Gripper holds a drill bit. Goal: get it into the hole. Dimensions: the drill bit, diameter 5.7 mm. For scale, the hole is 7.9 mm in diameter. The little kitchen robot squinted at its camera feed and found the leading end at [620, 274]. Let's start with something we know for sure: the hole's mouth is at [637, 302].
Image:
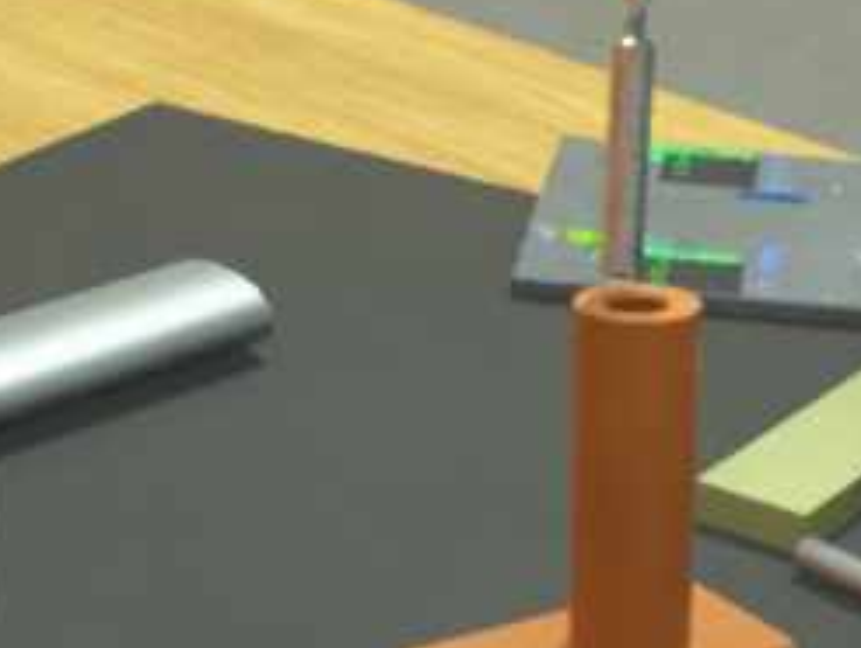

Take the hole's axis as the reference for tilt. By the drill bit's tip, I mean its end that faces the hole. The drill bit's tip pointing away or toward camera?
toward
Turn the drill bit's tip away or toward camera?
away
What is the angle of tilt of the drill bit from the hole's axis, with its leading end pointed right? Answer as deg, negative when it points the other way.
-2.1
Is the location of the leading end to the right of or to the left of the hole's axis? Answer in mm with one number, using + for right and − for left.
-2
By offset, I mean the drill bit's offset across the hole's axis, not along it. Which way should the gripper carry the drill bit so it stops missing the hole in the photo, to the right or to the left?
It should carry it to the right.
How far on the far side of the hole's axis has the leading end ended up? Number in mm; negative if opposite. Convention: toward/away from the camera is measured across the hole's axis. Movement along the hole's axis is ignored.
5
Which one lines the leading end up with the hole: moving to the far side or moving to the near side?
Near side
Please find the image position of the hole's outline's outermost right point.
[668, 303]
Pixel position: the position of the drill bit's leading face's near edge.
[620, 277]
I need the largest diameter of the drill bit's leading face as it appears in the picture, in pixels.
36
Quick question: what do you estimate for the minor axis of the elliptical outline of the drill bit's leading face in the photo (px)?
6
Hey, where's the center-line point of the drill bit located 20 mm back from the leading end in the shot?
[629, 118]
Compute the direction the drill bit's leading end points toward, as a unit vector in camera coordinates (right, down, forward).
[-0.05, 0.97, 0.22]
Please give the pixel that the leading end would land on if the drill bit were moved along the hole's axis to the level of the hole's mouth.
[619, 290]
